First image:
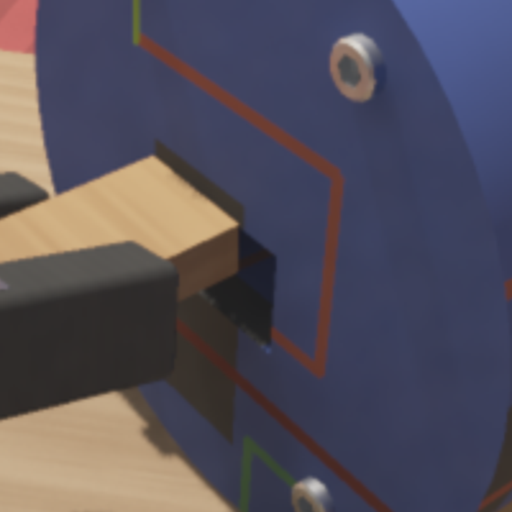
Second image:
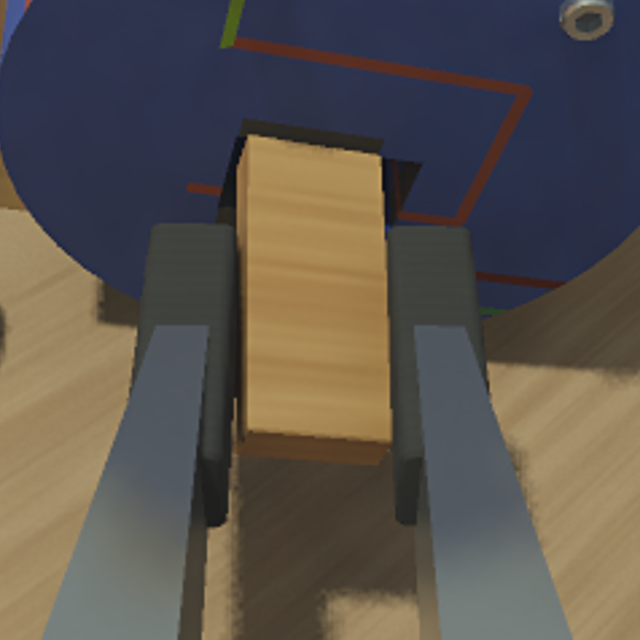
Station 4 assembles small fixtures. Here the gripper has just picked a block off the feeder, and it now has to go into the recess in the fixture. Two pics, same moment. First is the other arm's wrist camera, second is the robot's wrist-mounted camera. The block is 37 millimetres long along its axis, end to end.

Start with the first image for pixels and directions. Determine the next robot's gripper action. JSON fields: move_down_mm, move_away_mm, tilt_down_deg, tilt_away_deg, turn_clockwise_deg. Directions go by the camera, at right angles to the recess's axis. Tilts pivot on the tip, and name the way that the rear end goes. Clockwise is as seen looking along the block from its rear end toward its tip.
{"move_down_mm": 5.0, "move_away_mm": 1.4, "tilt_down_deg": -3, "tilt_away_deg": -2, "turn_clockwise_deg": -1}
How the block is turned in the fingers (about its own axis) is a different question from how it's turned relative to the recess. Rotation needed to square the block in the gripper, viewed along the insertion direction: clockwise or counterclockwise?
Counterclockwise
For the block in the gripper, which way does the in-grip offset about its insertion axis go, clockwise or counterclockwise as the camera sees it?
clockwise
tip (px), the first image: x=196, y=211
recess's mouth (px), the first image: x=210, y=254
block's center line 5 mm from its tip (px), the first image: x=158, y=229
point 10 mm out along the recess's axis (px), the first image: x=133, y=287
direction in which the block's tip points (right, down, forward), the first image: [0.74, -0.34, 0.57]
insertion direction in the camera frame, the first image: [0.74, -0.29, 0.61]
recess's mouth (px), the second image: x=318, y=185
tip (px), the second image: x=308, y=160
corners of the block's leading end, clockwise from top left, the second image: x=248, y=133, x=380, y=154, x=365, y=186, x=237, y=167
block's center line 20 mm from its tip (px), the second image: x=311, y=307
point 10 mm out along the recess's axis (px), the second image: x=321, y=252
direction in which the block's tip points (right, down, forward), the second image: [-0.06, -0.88, 0.46]
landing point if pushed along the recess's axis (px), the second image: x=308, y=158
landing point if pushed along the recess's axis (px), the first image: x=199, y=210
